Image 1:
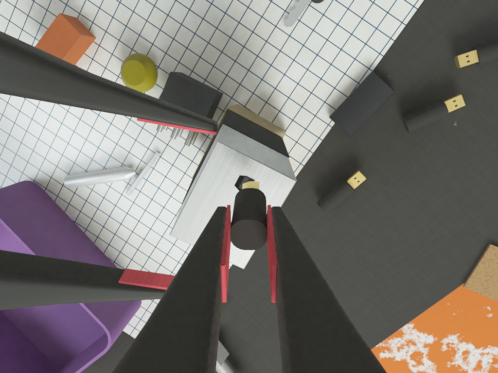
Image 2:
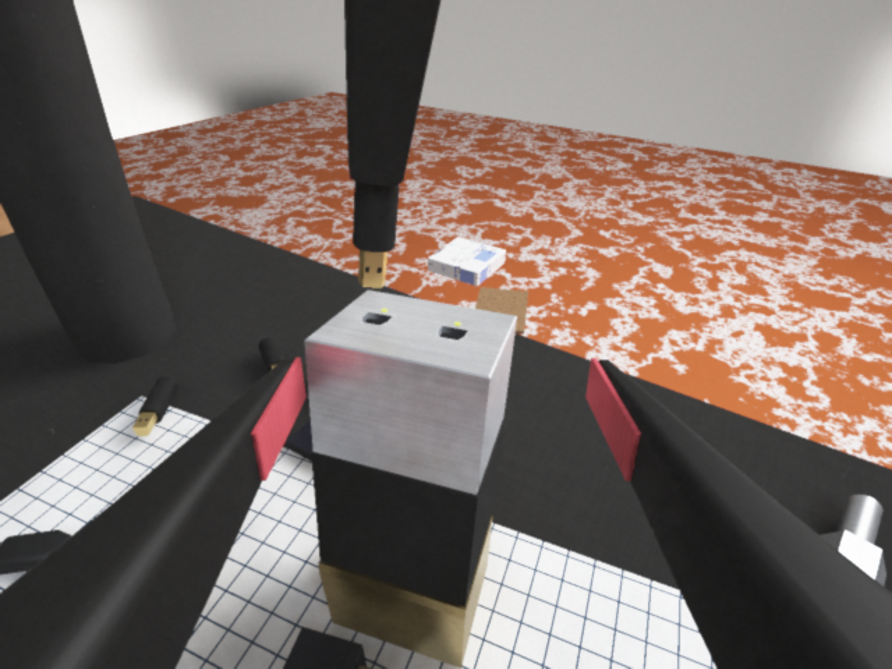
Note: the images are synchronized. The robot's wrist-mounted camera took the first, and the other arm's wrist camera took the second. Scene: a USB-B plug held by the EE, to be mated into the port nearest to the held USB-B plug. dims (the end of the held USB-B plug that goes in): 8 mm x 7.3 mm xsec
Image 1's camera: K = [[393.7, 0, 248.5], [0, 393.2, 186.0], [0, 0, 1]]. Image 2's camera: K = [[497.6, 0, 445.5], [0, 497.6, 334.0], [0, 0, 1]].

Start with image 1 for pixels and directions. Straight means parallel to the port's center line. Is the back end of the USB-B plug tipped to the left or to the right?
left
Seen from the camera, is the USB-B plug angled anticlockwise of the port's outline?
Yes
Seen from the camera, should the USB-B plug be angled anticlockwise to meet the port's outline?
No
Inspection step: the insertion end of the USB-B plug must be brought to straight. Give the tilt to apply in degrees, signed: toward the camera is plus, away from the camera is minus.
-3°
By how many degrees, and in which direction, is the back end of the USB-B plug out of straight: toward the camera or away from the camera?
3°, away from the camera
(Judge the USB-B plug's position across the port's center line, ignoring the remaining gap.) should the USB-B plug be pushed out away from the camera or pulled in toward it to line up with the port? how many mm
pushed out away from the camera, 1 mm
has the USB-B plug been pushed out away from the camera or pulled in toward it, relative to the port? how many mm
pulled in toward the camera, 1 mm
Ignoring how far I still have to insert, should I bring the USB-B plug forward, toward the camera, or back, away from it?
I should bring it back.
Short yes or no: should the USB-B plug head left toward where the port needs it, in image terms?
Yes
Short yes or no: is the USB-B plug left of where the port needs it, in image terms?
No
